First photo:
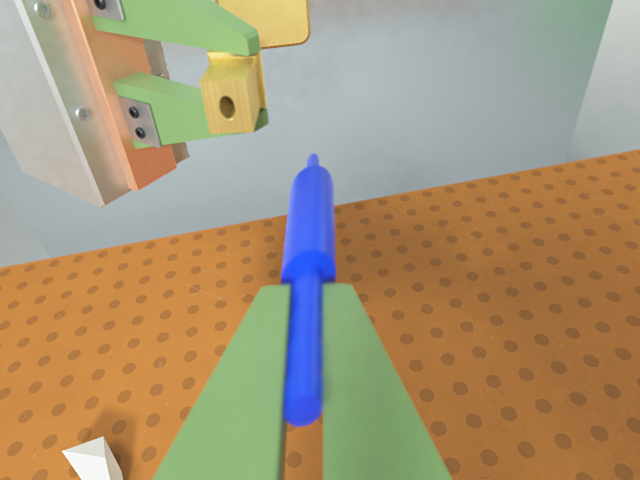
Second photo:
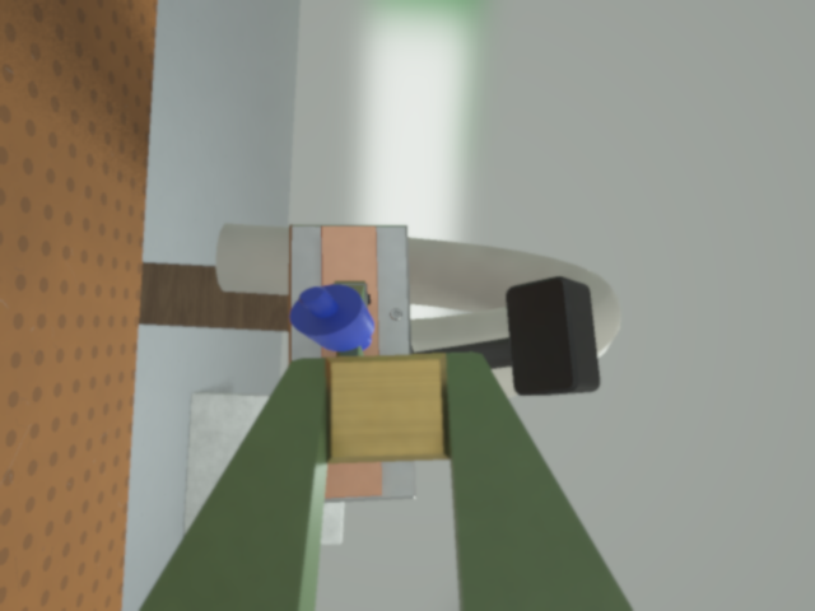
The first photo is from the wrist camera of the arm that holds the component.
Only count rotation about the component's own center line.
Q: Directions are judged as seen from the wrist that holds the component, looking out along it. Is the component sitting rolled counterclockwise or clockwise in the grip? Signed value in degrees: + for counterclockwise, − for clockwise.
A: -16
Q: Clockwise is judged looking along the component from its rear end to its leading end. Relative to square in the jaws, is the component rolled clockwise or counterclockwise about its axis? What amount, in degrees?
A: Clockwise, 16°
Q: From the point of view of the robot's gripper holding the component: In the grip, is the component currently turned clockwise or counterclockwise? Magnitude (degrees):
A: Clockwise, 16°
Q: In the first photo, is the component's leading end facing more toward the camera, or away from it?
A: Away
